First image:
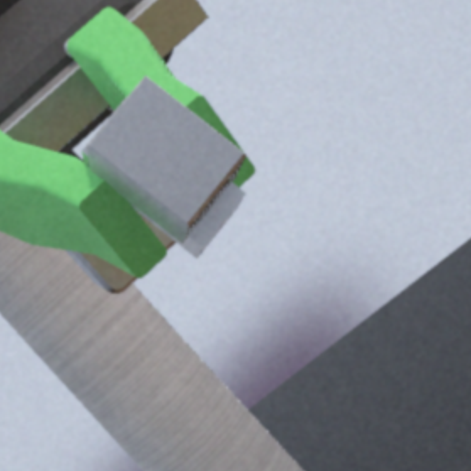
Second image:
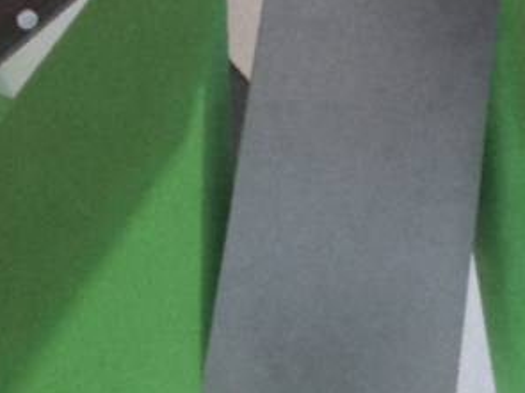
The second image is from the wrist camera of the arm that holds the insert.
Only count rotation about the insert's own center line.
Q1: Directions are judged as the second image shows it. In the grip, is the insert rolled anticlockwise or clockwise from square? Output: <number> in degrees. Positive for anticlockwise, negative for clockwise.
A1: -8

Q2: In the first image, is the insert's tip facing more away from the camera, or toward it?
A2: Toward

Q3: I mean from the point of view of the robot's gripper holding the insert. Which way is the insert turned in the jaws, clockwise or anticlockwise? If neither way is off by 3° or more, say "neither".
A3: Clockwise
